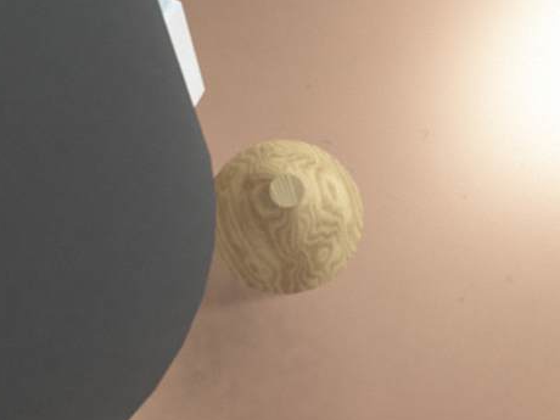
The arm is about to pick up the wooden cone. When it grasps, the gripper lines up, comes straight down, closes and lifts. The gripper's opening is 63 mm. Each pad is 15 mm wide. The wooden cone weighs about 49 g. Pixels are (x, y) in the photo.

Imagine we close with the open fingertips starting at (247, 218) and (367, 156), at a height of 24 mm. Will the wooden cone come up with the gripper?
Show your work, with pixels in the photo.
Way in: a finger hits the wooden cone at (249, 223).
Answer: No.
